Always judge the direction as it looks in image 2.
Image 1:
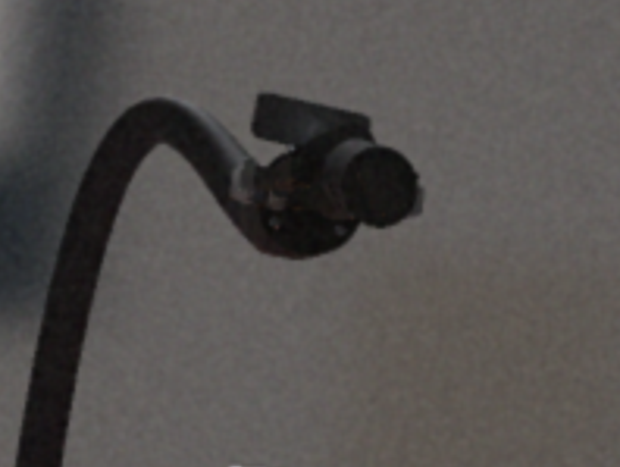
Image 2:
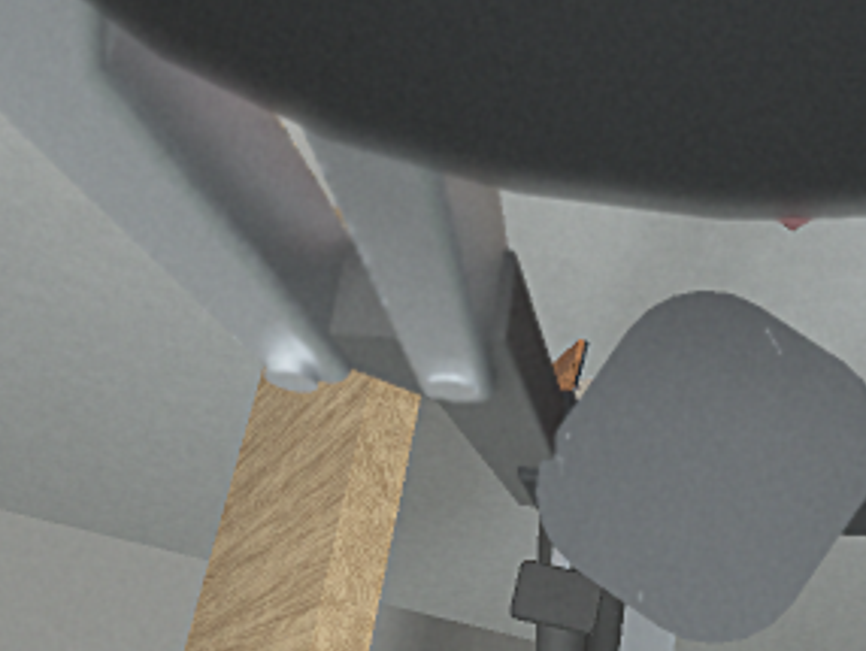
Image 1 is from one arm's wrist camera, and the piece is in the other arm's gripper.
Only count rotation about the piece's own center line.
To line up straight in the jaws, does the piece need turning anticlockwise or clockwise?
Anticlockwise
